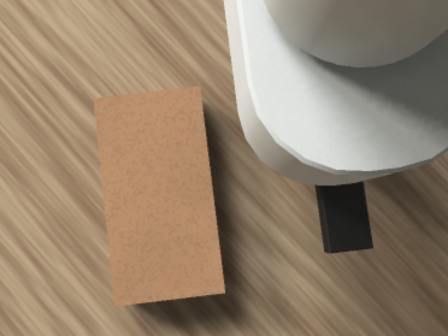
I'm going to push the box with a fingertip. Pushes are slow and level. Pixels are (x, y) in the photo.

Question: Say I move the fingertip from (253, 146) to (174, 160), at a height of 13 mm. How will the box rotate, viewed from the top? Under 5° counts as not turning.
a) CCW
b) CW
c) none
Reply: a
